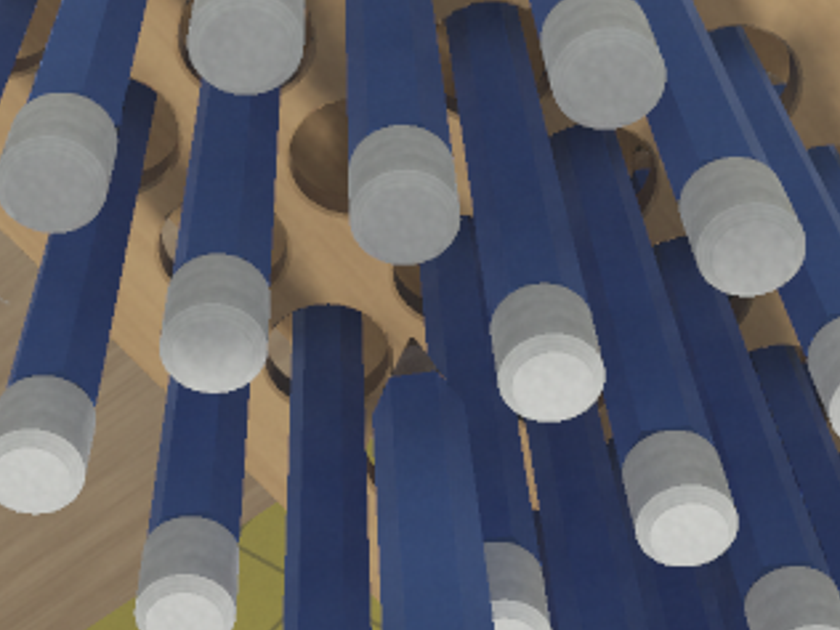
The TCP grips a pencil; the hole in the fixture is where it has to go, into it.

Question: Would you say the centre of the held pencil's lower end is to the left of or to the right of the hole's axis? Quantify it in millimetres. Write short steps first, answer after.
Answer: Leading end at [412, 341], hole at [354, 159]
Gap along the axis ≈ 26.2 mm
Pushed straight in, it lands at [401, 194]
Its miss has a component of 45.3 px to the right
Scale that way ≈ 8.91 px/mm
Offset = 45.3 / 8.91 = 5.1 mm
Final answer: 5.1 mm right
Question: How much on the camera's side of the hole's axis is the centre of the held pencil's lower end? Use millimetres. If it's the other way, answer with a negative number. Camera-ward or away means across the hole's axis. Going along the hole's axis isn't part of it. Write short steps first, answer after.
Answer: Leading end at [412, 341], hole at [354, 159]
Gap along the axis ≈ 26.2 mm
Pushed straight in, it lands at [401, 194]
Its miss has a component of 37.4 px further from the camera
Scale that way ≈ 7.73 px/mm
Offset = 37.4 / 7.73 = 4.8 mm
Final answer: -4.8
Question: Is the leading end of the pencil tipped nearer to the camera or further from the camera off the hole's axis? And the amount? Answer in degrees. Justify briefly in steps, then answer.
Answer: Leading end at [412, 341]
30 mm back along its center line: [431, 552]
If it were straight, that would be at [429, 575]
The difference has a component of 22.0 px nearer to the camera
At about 9.75 px/mm, that's 22.0 / 9.75 = 2.3 mm
Its tail end leans asin(2.3 / 30) = 4° that way, so its leading end points further from the camera
Final answer: 4° further
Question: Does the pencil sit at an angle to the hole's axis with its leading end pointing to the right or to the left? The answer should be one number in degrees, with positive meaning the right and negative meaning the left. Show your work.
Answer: Leading end at [412, 341]
30 mm back along its center line: [431, 552]
If it were straight, that would be at [429, 575]
The difference has a component of 2.4 px to the right
At about 12.38 px/mm, that's 2.4 / 12.38 = 0.2 mm
Its tail end leans asin(0.2 / 30) = 0° that way
Final answer: 0
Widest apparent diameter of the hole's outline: 132 px
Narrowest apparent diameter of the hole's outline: 114 px
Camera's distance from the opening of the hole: 18.9 cm
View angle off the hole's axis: 31°
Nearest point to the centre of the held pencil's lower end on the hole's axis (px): [357, 302]
